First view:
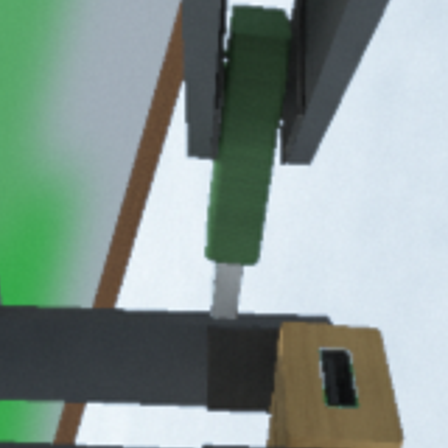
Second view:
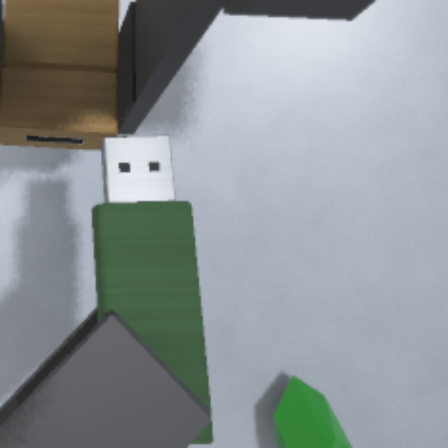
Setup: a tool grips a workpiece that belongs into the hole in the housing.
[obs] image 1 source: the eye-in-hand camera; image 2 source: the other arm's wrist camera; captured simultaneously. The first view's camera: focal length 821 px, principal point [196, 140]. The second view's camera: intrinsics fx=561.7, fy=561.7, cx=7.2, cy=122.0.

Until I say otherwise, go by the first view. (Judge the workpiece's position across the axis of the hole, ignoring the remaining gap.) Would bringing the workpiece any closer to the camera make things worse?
No

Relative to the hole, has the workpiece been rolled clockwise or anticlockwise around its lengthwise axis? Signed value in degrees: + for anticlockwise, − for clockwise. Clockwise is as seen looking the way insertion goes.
0

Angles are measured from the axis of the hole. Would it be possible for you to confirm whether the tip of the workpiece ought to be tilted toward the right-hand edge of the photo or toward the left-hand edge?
It ought to be tilted toward the right-hand edge.

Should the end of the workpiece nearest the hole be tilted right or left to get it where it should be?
right

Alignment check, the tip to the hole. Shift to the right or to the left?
Right

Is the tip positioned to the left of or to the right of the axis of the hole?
Left
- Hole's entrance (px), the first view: [338, 377]
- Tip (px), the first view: [223, 298]
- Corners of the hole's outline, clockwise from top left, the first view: [319, 349], [348, 351], [357, 407], [326, 405]
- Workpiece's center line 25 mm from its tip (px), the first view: [240, 170]
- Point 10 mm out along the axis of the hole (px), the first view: [346, 330]
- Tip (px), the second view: [134, 137]
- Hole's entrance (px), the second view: [54, 139]
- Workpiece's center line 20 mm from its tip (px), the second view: [143, 249]
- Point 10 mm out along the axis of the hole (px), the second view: [52, 185]
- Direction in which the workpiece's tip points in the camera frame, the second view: [-0.03, -0.98, 0.21]
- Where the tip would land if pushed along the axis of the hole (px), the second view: [134, 121]
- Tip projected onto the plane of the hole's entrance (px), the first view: [222, 312]

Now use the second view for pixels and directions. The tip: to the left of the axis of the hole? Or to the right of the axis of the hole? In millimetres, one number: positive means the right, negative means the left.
15.8

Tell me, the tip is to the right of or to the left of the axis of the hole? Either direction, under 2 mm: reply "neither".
Right
